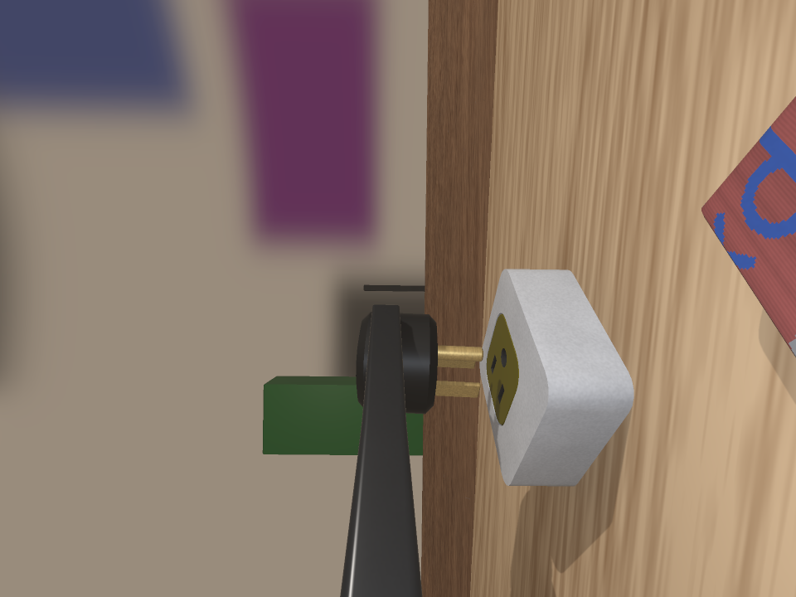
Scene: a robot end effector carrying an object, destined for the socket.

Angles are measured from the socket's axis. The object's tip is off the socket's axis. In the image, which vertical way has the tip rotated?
Down
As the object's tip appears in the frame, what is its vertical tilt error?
Tip tilted down
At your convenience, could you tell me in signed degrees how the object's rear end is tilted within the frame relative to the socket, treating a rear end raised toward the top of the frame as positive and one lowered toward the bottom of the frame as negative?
+2°
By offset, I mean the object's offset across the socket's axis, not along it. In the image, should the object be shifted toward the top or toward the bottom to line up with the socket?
Toward the bottom
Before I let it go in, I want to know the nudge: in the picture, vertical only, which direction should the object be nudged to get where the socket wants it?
Down
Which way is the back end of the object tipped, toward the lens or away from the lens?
Away from the lens
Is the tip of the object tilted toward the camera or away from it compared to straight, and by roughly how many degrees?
Toward the camera, 3°
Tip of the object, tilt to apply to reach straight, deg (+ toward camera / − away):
-3°
